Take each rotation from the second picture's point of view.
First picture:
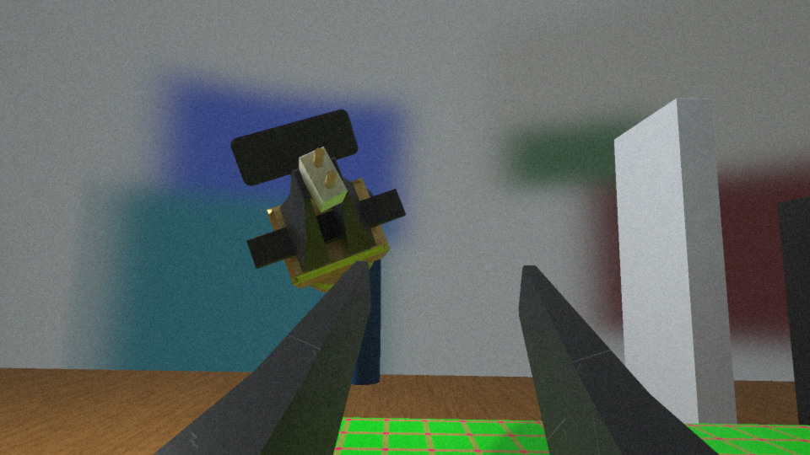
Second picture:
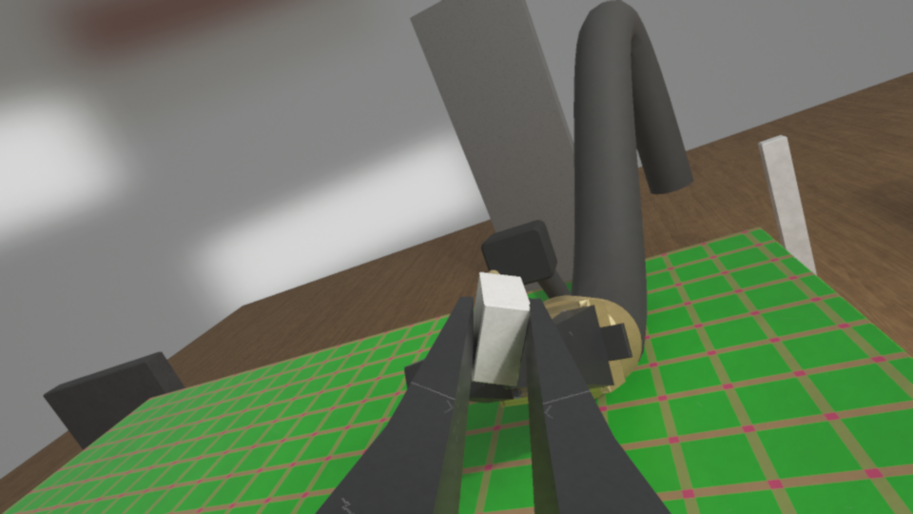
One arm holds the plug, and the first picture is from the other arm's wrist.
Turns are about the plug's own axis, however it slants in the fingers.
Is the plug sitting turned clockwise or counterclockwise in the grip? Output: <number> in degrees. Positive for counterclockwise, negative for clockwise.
-8
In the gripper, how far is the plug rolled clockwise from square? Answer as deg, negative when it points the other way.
8
